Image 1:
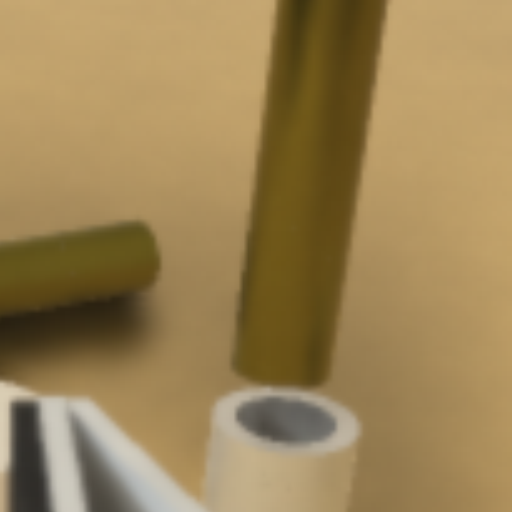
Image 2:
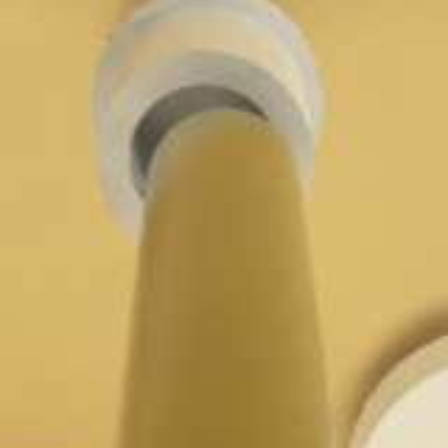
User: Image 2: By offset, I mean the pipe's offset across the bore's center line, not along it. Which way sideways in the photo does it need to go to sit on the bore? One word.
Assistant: left
